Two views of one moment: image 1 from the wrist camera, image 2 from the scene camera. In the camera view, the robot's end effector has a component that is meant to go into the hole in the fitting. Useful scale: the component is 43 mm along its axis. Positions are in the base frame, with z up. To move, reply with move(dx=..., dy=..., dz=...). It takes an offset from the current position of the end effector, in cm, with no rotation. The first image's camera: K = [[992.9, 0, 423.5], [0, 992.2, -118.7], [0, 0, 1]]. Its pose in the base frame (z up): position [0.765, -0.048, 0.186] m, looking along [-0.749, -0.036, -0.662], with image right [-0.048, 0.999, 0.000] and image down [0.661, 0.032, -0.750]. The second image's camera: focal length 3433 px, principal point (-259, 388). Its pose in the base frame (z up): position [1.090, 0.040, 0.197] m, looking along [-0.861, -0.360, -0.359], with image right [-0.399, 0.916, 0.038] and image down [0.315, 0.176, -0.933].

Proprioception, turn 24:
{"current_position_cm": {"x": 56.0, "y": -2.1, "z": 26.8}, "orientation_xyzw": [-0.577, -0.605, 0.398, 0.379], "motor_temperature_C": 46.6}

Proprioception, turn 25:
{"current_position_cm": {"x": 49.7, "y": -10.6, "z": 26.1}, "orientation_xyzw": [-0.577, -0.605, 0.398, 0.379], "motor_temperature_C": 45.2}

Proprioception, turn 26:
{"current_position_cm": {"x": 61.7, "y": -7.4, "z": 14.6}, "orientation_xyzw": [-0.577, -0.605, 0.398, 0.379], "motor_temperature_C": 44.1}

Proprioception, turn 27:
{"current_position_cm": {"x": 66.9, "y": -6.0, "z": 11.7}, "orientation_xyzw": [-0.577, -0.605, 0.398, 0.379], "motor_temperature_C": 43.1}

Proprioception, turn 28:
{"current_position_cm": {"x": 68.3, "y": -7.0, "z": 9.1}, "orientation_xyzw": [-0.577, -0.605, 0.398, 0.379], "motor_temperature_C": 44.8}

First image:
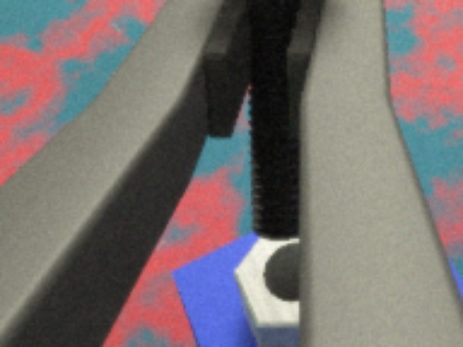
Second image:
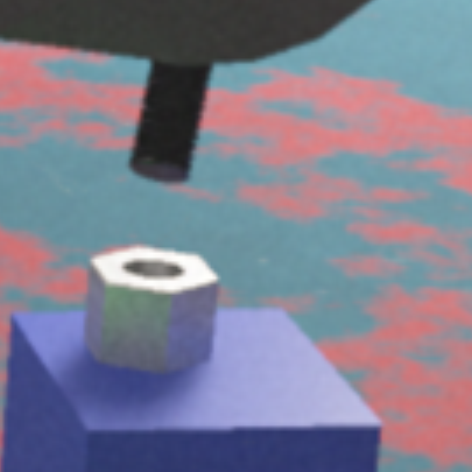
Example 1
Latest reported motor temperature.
44.8 C

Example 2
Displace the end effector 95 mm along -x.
move(dx=-9.5, dy=0.0, dz=0.0)

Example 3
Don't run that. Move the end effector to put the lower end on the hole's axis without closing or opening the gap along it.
move(dx=-0.1, dy=0.0, dz=0.0)
